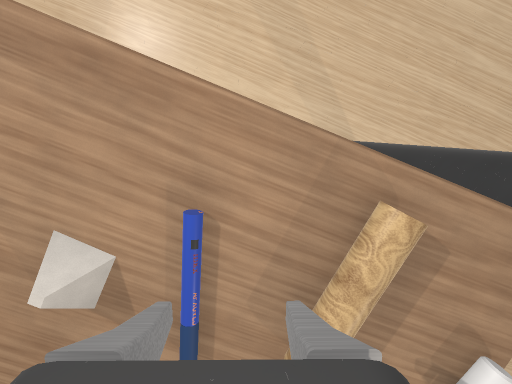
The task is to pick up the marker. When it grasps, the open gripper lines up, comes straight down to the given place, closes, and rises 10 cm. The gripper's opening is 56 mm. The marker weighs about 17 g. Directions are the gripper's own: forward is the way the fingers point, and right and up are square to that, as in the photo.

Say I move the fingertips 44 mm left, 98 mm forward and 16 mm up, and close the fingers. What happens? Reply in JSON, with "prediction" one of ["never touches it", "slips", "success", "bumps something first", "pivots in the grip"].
{"prediction": "success"}

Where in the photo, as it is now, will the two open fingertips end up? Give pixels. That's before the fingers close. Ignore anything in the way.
(151, 219) and (219, 219)

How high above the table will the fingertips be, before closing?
6 mm
